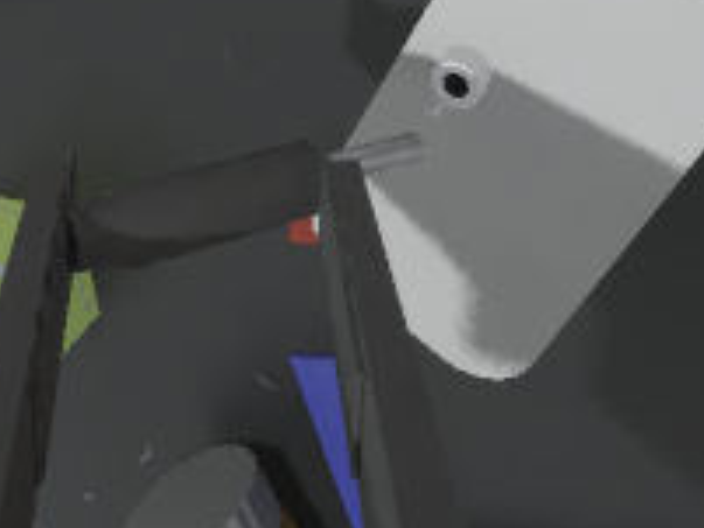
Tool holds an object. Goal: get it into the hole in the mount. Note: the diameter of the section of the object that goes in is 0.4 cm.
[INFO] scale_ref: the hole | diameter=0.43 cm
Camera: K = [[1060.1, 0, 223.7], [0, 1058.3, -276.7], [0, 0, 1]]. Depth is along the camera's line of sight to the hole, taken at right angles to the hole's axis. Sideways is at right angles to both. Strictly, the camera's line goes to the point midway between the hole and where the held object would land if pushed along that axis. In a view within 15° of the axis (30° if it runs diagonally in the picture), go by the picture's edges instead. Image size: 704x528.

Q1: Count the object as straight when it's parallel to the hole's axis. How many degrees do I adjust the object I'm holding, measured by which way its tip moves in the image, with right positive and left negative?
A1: -30.5°
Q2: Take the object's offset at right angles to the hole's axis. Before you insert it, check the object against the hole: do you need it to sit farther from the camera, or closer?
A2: Farther
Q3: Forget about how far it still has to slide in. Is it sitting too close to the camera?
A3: Yes
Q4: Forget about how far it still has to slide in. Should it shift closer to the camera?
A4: No
